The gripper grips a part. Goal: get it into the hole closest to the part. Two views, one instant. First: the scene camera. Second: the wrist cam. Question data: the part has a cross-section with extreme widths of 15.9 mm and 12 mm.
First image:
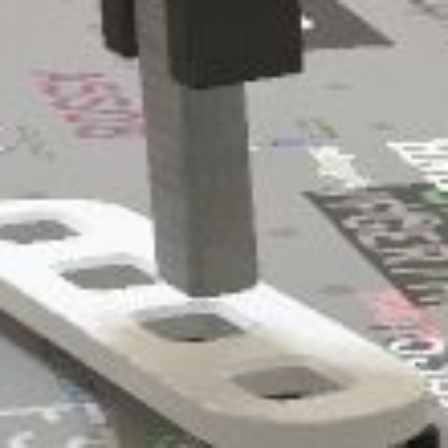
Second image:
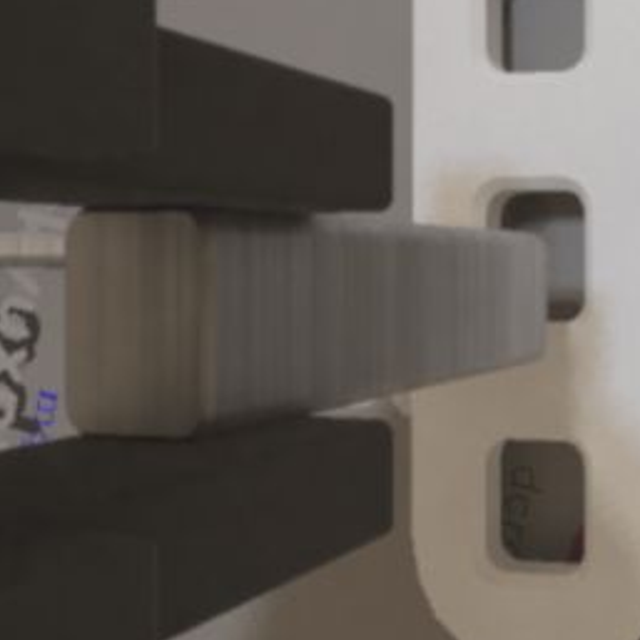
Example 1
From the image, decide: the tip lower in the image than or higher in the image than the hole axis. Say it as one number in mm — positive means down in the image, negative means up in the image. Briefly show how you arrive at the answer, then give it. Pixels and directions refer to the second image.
Tip at (503, 297), hole at (529, 256)
Gap along the axis ≈ 7.6 mm
Pushed straight in, it lands at (530, 295)
Its miss has a component of 39.3 px down in the image
Scale that way ≈ 7.55 px/mm
Offset = 39.3 / 7.55 = 5.2 mm
=> 5.2
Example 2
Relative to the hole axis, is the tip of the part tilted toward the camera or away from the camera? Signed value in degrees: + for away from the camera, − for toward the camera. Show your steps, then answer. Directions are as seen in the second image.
Tip at (503, 297)
30 mm back along its center line: (324, 309)
If it were straight, that would be at (339, 309)
The difference has a component of 14.9 px away from the camera
At about 10.39 px/mm, that's 14.9 / 10.39 = 1.4 mm
Its tail end leans asin(1.4 / 30) = 3° that way, so its tip points toward the camera
=> -3
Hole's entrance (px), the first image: (195, 321)
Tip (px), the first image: (208, 283)
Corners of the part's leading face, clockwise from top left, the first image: (157, 278), (219, 266), (259, 288), (196, 301)
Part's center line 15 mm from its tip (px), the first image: (201, 192)
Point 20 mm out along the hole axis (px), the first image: (190, 200)
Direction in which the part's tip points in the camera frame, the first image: [0.02, 0.94, 0.35]
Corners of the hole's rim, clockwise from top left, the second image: (480, 188), (580, 187), (580, 324), (480, 323)
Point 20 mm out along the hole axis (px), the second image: (447, 253)
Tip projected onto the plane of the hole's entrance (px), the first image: (209, 329)
